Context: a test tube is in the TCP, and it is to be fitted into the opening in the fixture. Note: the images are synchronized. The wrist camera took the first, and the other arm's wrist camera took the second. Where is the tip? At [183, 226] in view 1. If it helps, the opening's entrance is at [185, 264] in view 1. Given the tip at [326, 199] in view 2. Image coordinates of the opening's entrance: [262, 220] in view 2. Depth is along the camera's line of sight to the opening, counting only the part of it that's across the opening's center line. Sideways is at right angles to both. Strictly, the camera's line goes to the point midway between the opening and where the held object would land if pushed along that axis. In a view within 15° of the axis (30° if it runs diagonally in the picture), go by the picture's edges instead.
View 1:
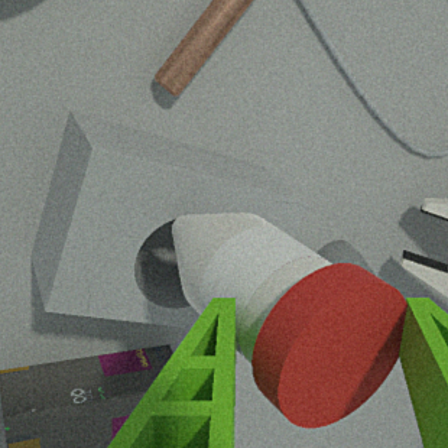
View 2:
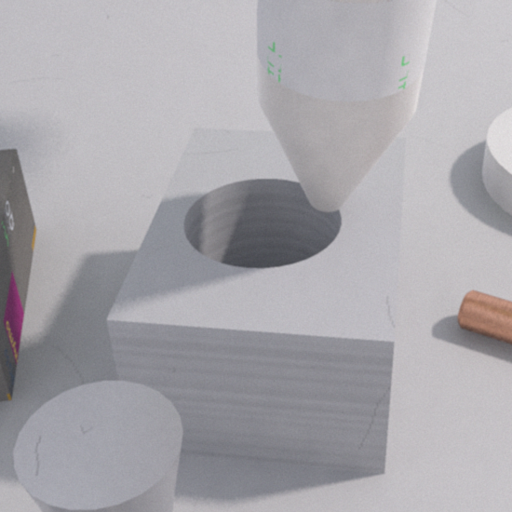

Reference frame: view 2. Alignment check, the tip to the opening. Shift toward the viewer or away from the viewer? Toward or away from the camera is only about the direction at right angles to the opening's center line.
toward
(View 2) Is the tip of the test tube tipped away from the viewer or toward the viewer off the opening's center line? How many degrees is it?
10° away
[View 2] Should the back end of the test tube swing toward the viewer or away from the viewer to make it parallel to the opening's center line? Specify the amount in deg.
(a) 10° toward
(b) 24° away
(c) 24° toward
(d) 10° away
d
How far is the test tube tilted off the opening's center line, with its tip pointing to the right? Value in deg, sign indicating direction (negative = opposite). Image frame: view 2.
-3
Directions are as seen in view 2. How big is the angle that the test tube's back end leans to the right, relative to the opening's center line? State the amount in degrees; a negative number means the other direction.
+3
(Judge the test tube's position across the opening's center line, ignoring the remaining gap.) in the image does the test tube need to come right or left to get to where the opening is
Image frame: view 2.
left
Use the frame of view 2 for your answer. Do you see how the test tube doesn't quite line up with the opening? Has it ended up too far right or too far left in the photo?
It's ended up too far right.
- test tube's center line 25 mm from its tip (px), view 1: [230, 264]
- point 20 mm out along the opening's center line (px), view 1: [209, 299]
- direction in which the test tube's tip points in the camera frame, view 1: [-0.55, -0.45, 0.70]
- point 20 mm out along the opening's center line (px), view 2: [258, 128]
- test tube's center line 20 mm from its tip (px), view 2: [334, 117]
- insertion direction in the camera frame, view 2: [0.02, 0.79, 0.61]
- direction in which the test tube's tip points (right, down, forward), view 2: [-0.04, 0.68, 0.73]
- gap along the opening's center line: 2 mm
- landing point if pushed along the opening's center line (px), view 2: [326, 207]
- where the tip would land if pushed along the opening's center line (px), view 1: [181, 224]
